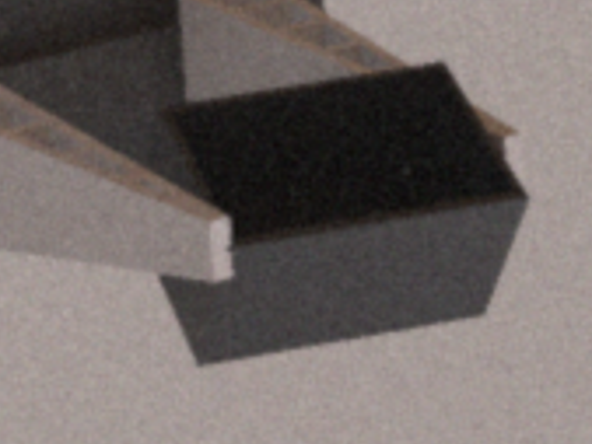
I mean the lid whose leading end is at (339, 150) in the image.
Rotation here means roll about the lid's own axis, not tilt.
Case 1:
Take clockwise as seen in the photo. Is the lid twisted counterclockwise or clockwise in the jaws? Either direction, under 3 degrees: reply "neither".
Clockwise
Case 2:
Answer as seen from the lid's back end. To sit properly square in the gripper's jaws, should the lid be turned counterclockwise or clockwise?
Clockwise
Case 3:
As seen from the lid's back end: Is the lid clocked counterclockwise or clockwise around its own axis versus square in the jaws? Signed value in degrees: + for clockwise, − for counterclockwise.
-12.9
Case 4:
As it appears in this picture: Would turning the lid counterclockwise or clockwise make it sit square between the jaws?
Counterclockwise
